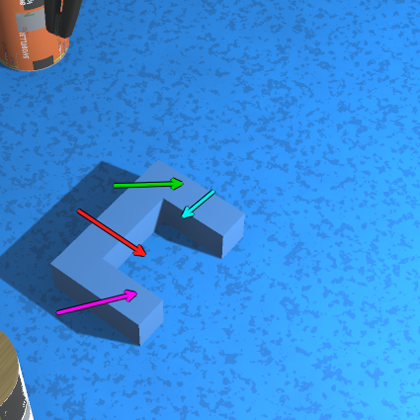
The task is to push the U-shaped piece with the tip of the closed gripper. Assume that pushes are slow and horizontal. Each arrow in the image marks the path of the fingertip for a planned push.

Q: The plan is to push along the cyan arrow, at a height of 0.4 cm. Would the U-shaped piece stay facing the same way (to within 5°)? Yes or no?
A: Yes
